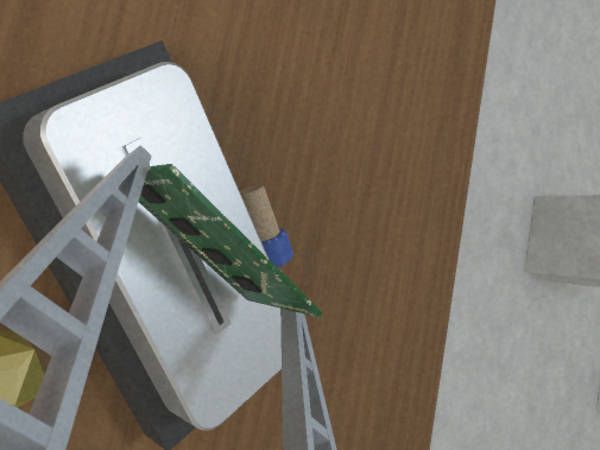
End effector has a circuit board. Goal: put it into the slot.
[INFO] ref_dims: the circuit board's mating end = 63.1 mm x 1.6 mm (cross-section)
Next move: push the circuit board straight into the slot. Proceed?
No. Turn the circuit board 22.1° clockwise, as seen from its back end. Then slide it straight in.
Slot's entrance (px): [182, 240]
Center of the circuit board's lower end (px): [185, 241]
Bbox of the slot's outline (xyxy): [135, 148, 223, 324]
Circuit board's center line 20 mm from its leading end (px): [219, 244]
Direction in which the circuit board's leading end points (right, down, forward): [-0.61, -0.01, 0.79]
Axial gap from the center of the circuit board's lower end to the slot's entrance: 2.0 mm
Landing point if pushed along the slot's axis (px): [181, 240]
